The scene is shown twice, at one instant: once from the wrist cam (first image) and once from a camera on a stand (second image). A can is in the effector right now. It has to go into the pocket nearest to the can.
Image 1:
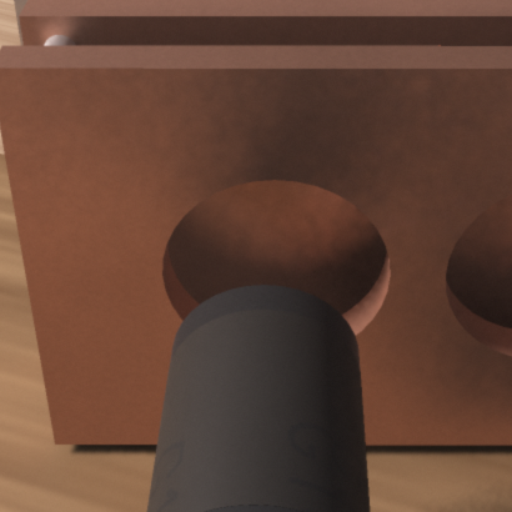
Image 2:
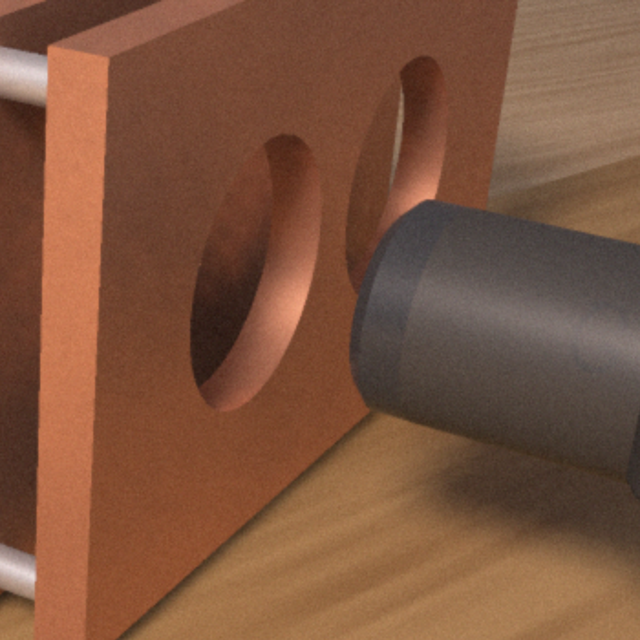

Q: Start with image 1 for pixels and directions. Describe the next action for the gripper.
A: It's lined up and straight, so slide it straight in.
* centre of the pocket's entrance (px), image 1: (276, 275)
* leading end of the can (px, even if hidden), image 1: (266, 347)
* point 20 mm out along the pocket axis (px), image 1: (272, 369)
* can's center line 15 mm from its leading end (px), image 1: (262, 431)
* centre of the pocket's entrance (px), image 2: (258, 275)
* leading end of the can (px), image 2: (388, 302)
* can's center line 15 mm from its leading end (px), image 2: (513, 334)
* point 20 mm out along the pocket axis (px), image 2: (414, 314)
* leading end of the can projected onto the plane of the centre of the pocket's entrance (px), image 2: (256, 269)
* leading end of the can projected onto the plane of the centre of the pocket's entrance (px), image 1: (269, 269)
